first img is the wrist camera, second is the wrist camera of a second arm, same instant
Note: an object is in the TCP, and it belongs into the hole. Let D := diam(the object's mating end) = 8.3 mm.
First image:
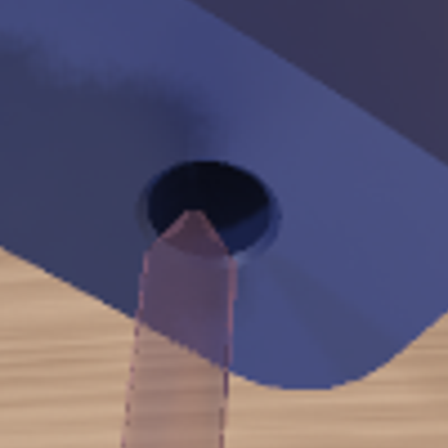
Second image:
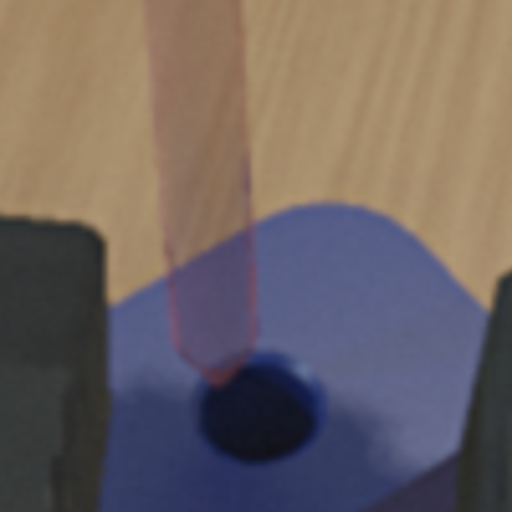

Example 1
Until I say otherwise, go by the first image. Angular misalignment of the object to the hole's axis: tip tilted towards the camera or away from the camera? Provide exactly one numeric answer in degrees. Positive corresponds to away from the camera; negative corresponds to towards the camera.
0
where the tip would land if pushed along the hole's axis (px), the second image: (219, 405)
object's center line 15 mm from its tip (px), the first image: (184, 323)
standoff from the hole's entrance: 5.1 mm
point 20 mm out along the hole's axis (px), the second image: (253, 290)
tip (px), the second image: (217, 376)
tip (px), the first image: (194, 218)
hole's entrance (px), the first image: (208, 216)

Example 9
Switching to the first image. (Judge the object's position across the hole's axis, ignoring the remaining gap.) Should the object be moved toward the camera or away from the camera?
away from the camera

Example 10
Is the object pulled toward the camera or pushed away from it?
pulled
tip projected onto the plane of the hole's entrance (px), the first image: (197, 185)
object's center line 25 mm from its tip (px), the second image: (207, 223)
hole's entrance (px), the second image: (258, 407)
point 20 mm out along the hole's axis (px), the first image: (196, 355)
